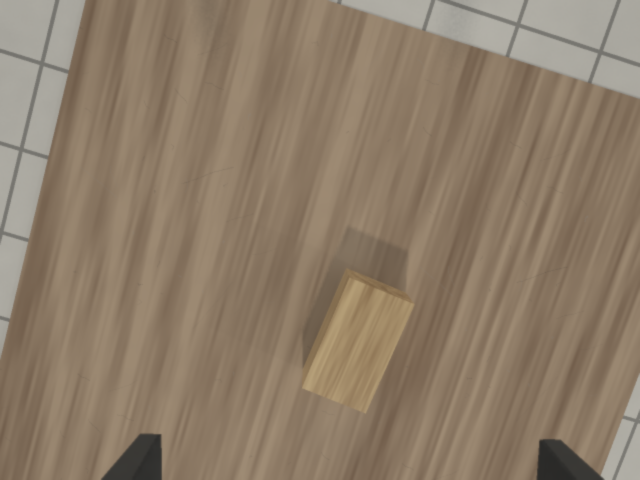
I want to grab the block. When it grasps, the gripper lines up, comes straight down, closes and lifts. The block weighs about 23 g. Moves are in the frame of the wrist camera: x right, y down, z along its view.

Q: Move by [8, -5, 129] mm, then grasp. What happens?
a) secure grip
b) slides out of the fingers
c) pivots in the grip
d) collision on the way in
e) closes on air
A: a
